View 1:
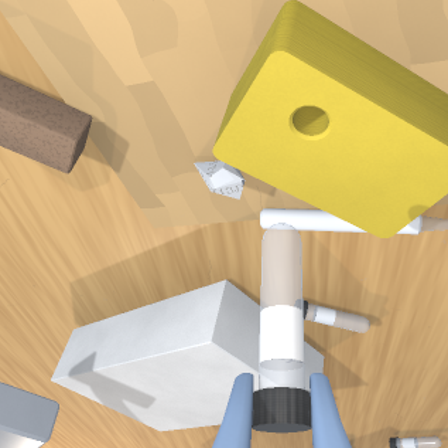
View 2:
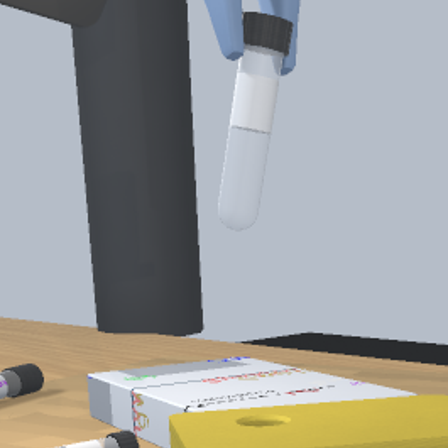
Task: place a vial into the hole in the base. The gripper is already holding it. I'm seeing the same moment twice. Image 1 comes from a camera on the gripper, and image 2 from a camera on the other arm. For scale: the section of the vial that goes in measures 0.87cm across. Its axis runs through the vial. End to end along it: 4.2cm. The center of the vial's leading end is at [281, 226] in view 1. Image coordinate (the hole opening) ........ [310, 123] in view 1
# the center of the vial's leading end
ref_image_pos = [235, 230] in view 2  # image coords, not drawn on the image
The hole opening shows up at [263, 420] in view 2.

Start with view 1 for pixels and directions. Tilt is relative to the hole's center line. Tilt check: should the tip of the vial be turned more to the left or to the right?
right

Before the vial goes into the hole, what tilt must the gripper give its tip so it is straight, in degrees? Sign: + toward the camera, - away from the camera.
-8°

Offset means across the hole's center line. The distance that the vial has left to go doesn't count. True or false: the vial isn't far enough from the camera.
True

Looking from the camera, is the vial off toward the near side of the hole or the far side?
Near side
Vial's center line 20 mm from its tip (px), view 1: [281, 310]
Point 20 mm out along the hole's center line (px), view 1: [302, 172]
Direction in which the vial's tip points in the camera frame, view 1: [0.00, -0.85, 0.52]
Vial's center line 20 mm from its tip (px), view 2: [249, 132]
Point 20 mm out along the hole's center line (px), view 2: [259, 331]
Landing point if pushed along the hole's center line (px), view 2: [243, 420]
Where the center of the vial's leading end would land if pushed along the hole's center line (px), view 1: [301, 112]
